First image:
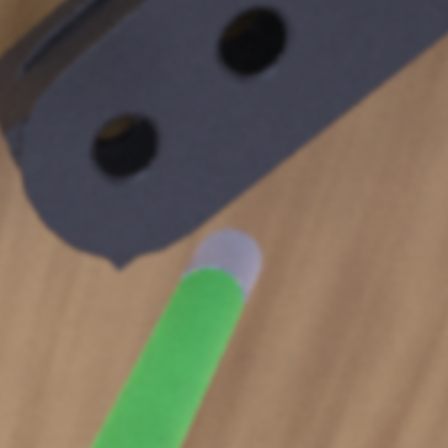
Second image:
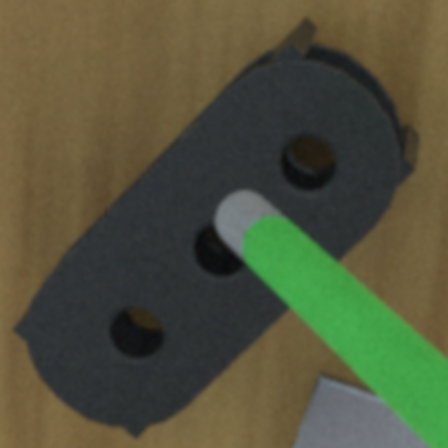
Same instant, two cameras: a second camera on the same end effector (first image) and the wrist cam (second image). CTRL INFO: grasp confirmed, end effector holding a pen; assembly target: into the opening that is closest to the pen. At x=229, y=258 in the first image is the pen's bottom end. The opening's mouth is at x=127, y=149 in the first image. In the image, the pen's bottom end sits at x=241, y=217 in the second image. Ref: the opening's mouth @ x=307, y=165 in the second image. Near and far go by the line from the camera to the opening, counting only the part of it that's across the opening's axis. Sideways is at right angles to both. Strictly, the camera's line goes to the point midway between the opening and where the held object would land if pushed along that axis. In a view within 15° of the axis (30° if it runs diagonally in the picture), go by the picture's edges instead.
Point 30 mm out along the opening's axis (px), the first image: x=170, y=232
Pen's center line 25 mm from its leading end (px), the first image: x=192, y=332
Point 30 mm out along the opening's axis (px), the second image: x=290, y=212
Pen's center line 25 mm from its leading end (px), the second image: x=294, y=266
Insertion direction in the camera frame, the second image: [0.00, -0.44, 0.90]
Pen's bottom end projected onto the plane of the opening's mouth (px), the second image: x=267, y=159
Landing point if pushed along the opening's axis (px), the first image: x=171, y=155

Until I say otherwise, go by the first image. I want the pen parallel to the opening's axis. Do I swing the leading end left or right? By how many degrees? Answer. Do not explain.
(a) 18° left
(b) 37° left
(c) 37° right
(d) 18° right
a

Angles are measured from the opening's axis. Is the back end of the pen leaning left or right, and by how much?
Left, 18°

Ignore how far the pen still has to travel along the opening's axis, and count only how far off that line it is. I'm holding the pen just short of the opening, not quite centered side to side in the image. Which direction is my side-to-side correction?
Leftward.

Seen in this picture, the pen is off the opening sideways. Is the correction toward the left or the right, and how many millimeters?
Toward the left, 4.9 mm

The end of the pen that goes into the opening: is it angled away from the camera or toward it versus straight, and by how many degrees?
Away from the camera, 15°

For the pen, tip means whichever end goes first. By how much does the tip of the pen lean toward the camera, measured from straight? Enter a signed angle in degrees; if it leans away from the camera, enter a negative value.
-15°

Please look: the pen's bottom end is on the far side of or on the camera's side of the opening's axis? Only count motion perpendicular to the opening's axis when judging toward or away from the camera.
Far side

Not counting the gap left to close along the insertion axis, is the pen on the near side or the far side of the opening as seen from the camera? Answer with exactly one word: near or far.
far
